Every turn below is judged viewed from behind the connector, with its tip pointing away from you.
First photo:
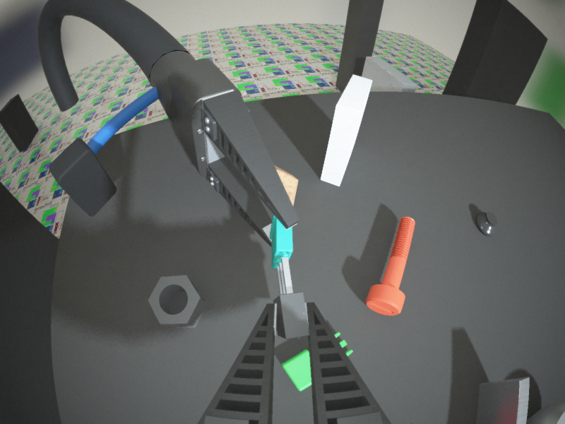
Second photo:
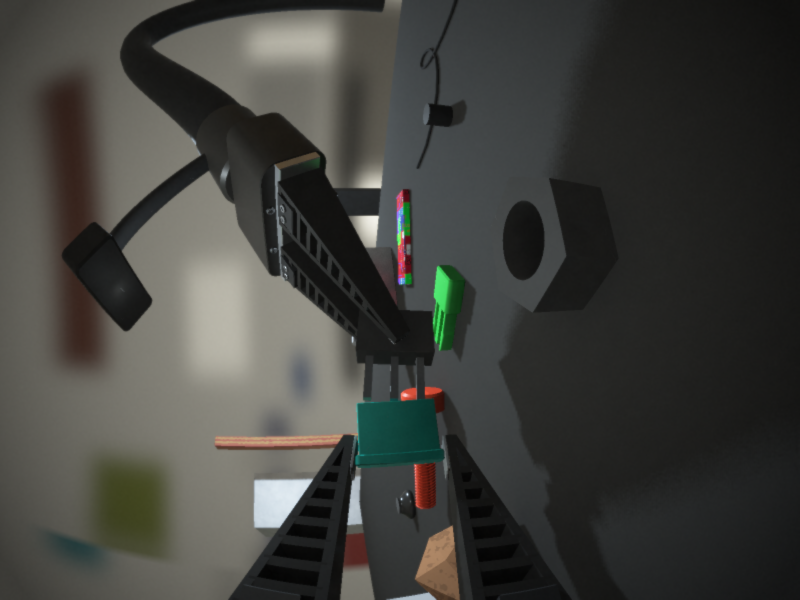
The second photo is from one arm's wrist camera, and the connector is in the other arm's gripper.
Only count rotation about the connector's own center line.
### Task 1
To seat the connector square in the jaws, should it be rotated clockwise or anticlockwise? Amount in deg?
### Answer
10 degrees anticlockwise
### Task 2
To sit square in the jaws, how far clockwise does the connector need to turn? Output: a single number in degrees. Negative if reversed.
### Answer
-10
